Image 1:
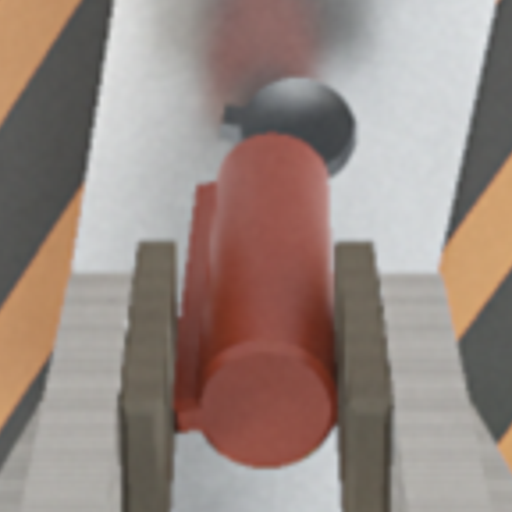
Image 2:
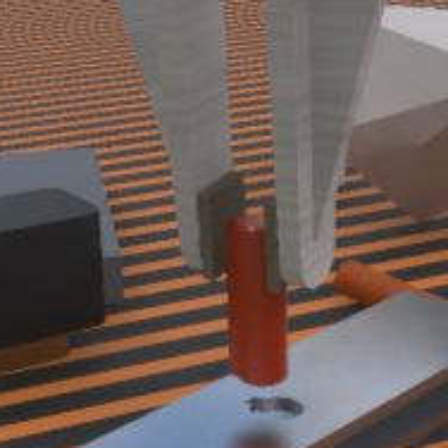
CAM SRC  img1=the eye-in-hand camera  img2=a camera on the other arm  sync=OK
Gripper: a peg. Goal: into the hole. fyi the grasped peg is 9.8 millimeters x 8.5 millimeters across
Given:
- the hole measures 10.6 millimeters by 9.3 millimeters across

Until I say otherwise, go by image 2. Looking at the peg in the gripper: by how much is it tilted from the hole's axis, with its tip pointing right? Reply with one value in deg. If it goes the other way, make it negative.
1
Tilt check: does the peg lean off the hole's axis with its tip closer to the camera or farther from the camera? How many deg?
Closer, 1°
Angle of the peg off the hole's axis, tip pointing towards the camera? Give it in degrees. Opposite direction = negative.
1
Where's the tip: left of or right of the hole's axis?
Left
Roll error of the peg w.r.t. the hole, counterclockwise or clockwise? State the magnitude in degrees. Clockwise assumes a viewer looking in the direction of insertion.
Counterclockwise, 19°
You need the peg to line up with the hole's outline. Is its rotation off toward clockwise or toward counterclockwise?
It's off toward counterclockwise.
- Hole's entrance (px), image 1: (298, 133)
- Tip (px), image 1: (272, 183)
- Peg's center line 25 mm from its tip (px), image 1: (266, 386)
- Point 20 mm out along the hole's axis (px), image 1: (305, 273)
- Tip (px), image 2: (263, 378)
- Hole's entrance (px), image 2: (276, 408)
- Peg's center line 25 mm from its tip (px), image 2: (259, 235)
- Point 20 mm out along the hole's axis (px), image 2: (277, 298)
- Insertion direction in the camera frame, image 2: [0.04, 0.90, 0.43]
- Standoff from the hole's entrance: 6 mm
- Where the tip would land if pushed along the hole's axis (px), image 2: (263, 408)
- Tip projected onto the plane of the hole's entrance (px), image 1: (272, 148)
